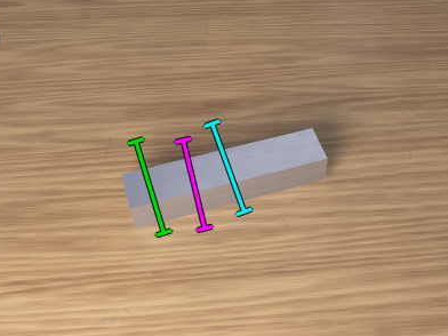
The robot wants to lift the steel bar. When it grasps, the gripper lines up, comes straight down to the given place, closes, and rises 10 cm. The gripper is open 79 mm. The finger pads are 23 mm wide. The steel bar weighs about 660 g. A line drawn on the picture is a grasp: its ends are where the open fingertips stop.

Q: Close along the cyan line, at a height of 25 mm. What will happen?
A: The fingers miss it, and close on air.
